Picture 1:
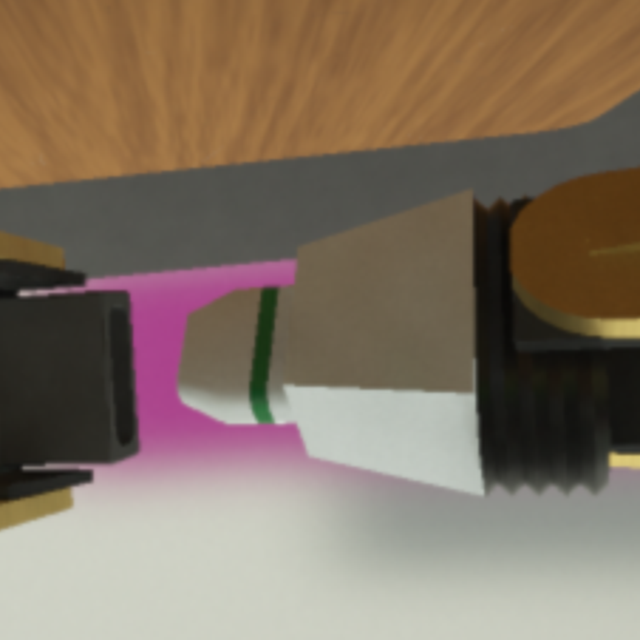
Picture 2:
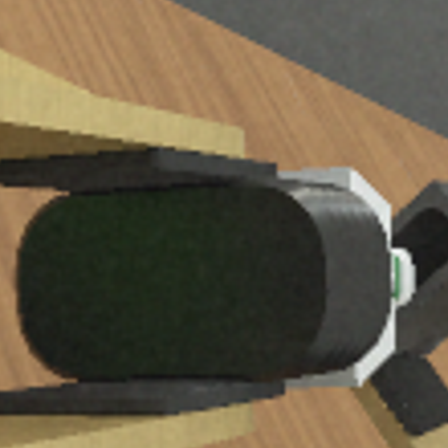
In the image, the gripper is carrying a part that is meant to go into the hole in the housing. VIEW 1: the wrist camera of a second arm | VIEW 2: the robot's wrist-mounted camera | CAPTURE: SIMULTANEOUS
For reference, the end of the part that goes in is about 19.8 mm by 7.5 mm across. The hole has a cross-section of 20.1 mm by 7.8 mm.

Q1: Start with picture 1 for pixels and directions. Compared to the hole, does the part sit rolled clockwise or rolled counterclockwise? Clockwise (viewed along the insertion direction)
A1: clockwise
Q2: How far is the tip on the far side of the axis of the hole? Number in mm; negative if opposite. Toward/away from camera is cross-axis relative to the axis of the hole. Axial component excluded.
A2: 0
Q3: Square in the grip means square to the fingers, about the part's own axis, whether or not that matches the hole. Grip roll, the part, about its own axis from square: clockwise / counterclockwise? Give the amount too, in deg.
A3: 0°
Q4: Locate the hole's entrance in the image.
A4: (122, 375)
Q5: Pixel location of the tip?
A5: (187, 357)
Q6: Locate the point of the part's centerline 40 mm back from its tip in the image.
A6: (494, 342)
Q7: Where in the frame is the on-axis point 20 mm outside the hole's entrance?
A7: (260, 369)
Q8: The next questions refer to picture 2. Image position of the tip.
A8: (359, 279)
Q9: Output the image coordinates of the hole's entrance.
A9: (397, 268)
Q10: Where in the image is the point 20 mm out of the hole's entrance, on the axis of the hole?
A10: (339, 269)
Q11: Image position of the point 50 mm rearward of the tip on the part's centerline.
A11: (173, 282)
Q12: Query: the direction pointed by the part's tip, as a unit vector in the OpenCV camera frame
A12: [0.45, 0.01, 0.89]
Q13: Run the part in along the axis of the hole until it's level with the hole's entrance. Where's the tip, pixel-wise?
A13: (387, 278)
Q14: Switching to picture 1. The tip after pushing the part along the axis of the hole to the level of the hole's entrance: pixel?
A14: (121, 360)
